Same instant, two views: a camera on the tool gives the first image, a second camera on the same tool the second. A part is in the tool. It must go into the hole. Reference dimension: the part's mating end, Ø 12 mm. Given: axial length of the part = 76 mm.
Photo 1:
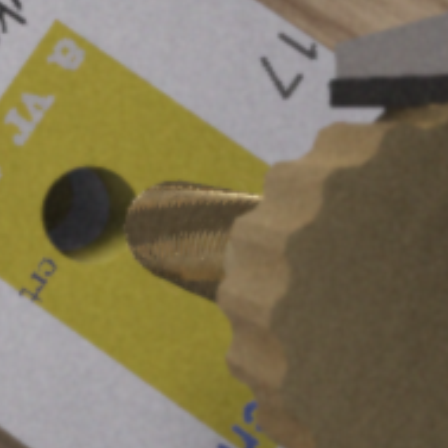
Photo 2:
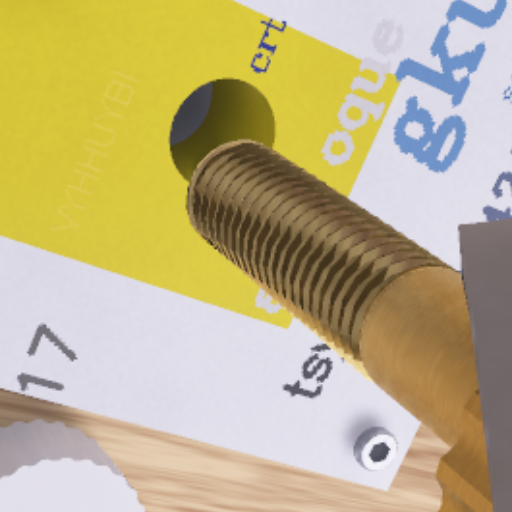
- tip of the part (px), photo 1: (173, 229)
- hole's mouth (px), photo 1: (90, 214)
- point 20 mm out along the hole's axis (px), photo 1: (126, 227)
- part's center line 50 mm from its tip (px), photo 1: (338, 281)
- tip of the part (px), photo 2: (237, 193)
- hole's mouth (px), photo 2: (223, 136)
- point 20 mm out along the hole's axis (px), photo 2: (298, 187)
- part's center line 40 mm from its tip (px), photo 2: (427, 336)
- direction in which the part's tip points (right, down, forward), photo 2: [-0.43, -0.45, 0.78]
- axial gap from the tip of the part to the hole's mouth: 17.8 mm
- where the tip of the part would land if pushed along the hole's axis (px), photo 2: (174, 146)
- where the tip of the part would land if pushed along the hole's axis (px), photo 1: (136, 218)
